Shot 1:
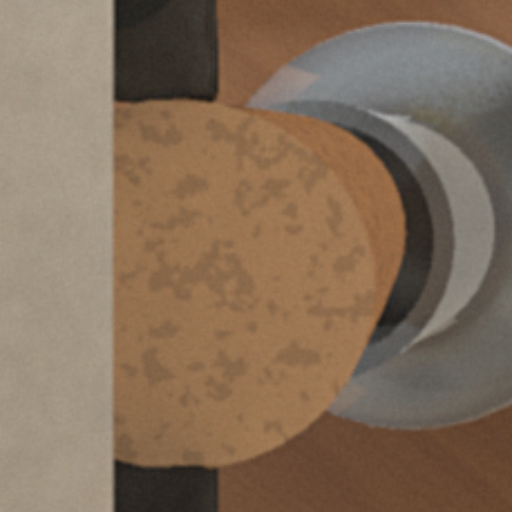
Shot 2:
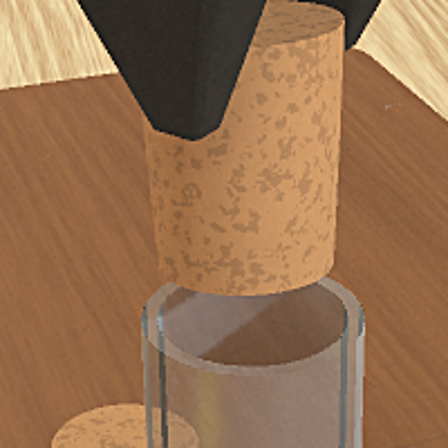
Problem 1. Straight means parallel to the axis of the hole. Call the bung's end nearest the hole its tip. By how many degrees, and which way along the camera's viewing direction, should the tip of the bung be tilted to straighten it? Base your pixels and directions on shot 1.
4° toward the camera
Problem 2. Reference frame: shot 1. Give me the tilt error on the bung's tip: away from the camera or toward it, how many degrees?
Away from the camera, 4°
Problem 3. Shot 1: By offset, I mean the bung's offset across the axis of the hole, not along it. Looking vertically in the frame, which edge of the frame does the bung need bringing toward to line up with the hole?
The bottom edge
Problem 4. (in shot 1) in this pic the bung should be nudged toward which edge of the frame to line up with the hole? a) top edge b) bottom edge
b
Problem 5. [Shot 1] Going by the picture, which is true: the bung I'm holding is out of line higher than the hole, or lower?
higher
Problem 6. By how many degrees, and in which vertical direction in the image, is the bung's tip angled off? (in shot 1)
6° up
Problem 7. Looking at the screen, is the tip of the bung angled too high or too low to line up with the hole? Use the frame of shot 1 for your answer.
Too high
